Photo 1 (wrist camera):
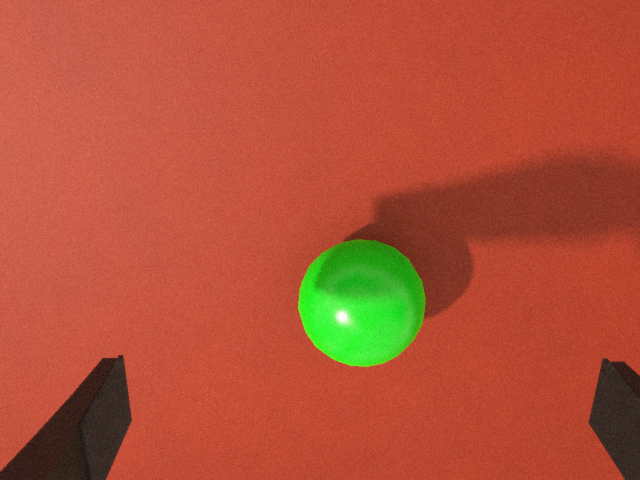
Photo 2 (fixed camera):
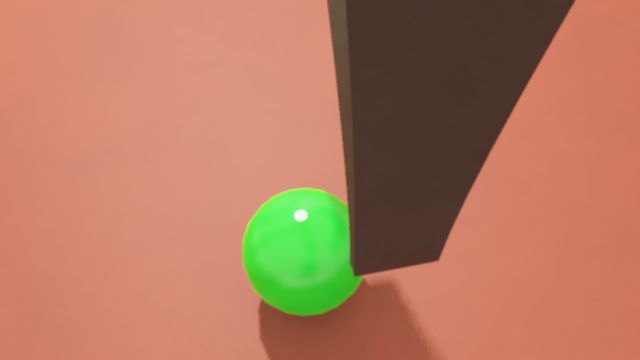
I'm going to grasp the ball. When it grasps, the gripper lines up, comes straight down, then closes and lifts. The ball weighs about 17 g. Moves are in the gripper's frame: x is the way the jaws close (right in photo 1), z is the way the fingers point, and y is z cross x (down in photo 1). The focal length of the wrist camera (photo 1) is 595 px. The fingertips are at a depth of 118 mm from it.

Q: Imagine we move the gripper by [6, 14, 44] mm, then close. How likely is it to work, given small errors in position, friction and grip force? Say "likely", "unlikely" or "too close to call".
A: unlikely

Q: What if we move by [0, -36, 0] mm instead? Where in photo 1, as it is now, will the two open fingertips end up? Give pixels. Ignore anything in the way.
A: [105, 216] and [632, 221]

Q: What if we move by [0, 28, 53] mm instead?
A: [190, 360] and [500, 362]
